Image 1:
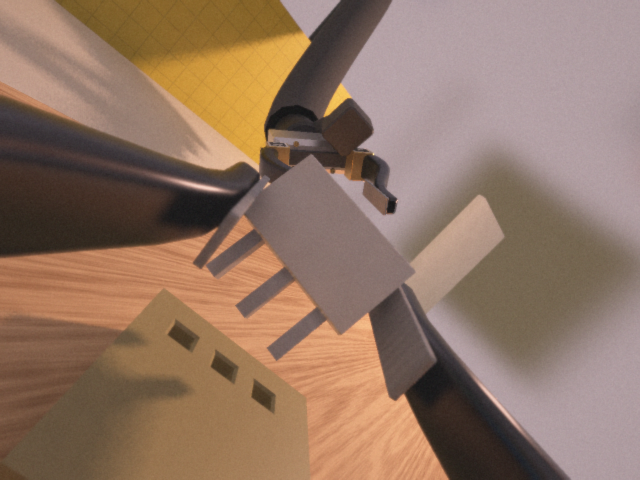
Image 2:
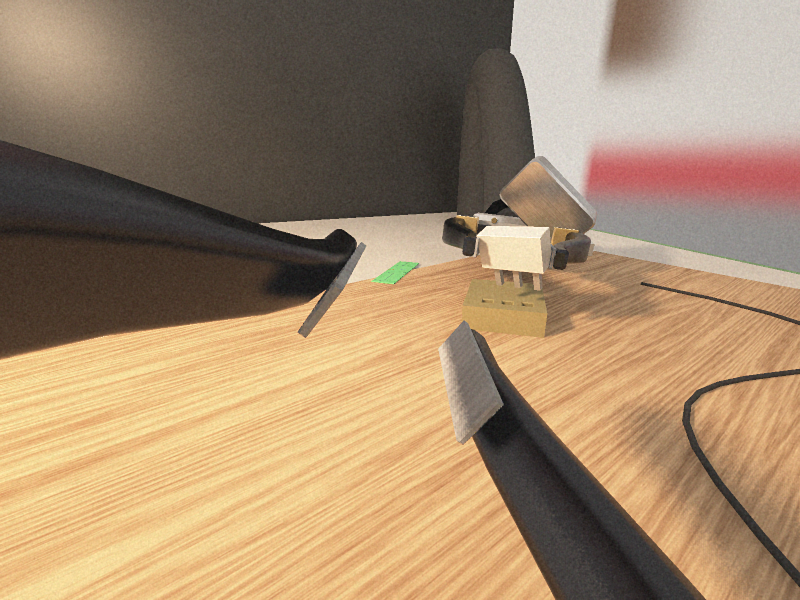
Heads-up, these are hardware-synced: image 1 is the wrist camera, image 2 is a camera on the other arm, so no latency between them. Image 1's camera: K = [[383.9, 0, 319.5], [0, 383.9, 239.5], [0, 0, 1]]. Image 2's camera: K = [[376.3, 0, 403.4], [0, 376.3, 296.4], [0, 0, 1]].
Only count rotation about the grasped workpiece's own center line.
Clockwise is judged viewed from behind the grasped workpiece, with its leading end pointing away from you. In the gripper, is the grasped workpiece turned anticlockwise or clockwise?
Clockwise
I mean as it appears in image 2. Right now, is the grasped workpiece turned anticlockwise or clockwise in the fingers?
Clockwise
